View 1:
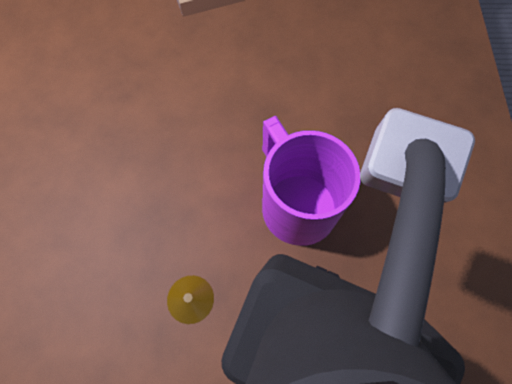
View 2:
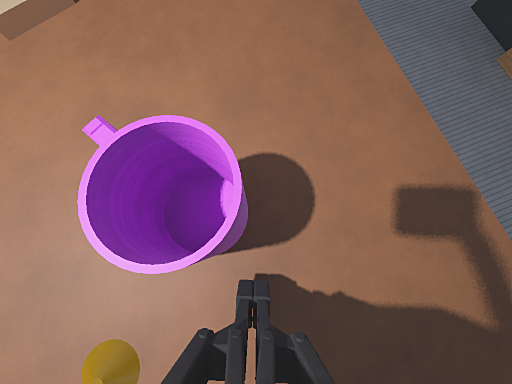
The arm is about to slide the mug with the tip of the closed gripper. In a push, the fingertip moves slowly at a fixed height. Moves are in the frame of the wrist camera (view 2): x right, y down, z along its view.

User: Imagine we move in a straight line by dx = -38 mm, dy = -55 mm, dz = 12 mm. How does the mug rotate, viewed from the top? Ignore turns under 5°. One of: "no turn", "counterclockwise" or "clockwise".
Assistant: no turn

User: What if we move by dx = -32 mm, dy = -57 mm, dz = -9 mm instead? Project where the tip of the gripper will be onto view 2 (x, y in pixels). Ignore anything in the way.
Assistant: (204, 214)

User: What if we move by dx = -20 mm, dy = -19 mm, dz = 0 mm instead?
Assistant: (225, 267)

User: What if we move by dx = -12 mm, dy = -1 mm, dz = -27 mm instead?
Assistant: (232, 314)

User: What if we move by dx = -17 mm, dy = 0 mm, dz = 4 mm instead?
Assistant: (229, 291)

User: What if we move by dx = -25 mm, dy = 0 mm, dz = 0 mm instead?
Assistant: (217, 294)
